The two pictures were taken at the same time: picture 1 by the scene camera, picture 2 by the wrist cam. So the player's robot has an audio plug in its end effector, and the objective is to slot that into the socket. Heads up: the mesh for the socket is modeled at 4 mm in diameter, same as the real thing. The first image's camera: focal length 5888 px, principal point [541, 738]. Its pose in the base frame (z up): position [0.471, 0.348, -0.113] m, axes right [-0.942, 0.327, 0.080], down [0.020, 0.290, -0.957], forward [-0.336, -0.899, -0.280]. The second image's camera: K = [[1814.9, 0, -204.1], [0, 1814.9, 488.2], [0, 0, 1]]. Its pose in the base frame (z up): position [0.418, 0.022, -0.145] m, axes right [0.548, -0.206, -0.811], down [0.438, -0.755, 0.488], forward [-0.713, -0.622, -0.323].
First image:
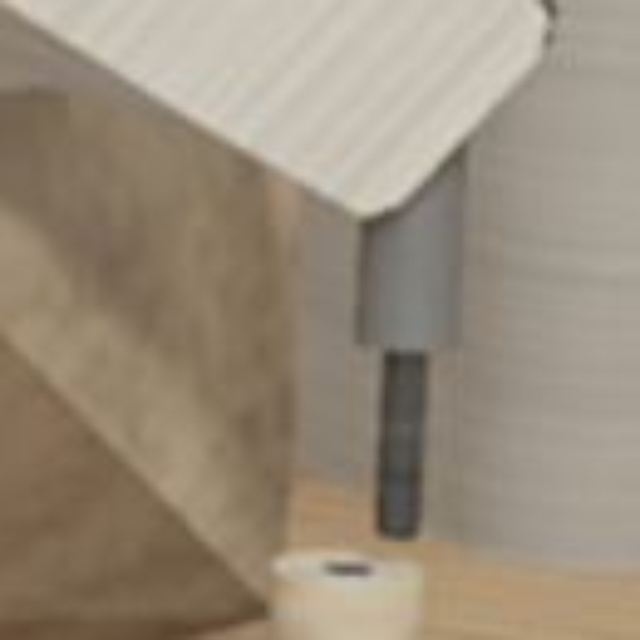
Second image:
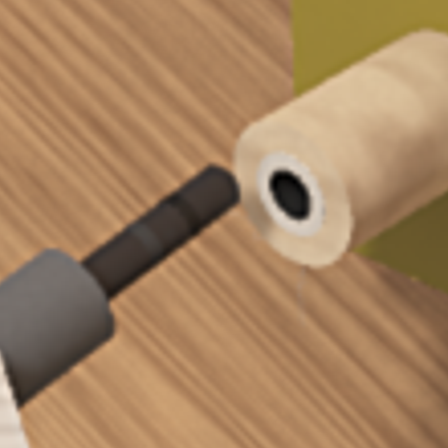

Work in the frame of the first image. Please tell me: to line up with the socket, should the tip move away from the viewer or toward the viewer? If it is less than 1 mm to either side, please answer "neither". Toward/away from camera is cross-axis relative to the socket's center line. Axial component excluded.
neither
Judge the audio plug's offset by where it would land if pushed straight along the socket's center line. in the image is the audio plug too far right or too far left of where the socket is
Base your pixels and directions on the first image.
too far right
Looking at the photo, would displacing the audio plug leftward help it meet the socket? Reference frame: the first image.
Yes
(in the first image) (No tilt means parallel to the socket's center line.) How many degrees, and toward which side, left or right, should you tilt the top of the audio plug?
2 degrees, right
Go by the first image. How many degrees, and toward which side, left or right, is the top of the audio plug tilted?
2 degrees, left
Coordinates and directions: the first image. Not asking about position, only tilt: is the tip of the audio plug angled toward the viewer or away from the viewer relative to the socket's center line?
Toward
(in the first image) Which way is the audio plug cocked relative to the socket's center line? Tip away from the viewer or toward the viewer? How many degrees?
Toward, 9°
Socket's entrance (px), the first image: [347, 569]
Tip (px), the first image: [397, 539]
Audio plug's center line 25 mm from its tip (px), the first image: [413, 196]
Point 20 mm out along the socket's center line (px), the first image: [367, 303]
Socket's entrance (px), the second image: [290, 194]
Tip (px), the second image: [228, 181]
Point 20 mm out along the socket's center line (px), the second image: [70, 327]
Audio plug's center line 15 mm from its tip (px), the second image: [66, 303]
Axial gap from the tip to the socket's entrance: 2.6 mm
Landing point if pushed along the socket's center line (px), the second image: [256, 164]
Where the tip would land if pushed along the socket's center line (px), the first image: [394, 573]
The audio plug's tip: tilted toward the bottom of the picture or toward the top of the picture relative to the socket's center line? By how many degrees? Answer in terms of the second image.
Up, 6°
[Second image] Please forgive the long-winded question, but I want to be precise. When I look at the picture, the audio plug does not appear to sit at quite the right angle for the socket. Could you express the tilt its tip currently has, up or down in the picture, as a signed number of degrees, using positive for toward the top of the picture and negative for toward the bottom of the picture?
+6°
